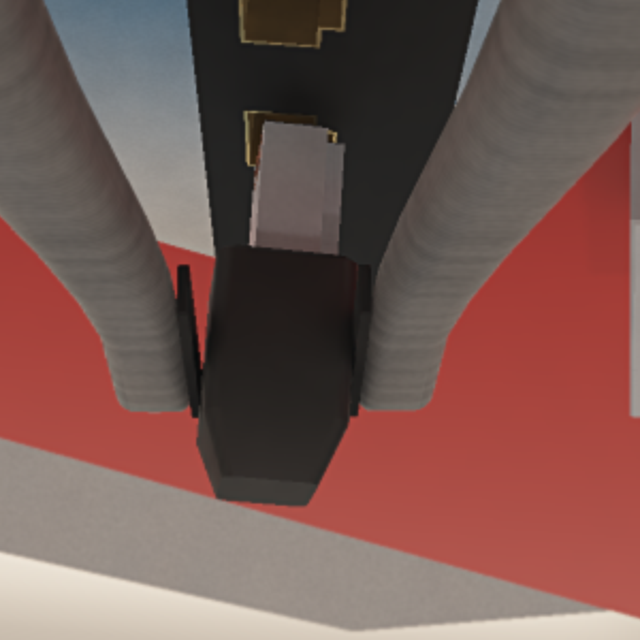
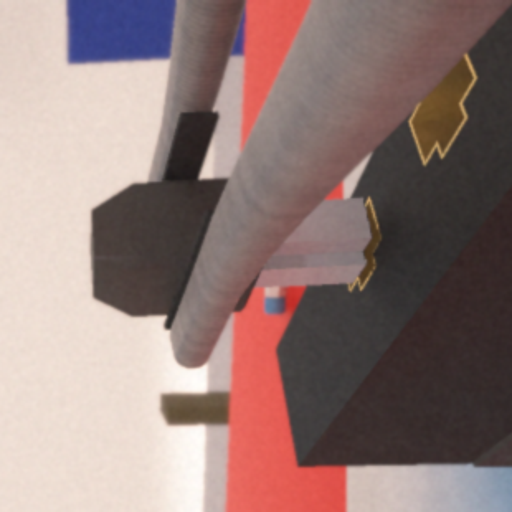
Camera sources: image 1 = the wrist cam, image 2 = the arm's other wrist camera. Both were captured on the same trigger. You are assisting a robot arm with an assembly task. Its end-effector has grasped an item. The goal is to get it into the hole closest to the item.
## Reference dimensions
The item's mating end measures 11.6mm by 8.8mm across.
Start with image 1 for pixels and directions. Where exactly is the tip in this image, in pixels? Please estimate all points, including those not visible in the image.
(290, 147)

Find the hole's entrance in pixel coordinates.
(280, 140)

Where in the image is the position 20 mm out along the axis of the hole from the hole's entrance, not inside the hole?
(265, 311)

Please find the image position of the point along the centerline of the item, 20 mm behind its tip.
(277, 322)

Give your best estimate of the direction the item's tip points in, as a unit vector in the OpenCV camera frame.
[0.06, -0.96, 0.28]

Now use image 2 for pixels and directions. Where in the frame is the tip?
(353, 241)

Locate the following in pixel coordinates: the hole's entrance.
(359, 246)

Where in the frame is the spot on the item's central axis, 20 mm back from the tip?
(214, 248)

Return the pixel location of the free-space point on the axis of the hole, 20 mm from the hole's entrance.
(224, 250)

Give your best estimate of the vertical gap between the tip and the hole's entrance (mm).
2.1

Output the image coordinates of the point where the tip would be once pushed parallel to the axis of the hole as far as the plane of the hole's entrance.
(368, 240)

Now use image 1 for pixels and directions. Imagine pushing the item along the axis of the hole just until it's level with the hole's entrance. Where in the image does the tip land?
(291, 129)

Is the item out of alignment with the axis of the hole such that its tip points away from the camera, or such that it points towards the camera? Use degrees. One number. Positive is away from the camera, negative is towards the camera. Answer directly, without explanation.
-1

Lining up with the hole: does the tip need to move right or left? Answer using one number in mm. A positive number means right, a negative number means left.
-1.1

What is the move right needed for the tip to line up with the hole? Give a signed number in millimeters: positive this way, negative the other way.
-1.1

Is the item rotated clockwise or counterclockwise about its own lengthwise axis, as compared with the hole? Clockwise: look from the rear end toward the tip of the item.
Clockwise

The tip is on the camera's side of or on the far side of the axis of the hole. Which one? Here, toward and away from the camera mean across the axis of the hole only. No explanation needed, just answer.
Camera's side

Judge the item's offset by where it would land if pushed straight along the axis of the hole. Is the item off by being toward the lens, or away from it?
Toward the lens, 2.8 mm.

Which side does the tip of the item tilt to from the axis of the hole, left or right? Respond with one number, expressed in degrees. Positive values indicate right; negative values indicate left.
-1

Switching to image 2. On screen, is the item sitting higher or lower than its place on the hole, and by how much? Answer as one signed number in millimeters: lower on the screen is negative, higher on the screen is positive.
+0.8 mm
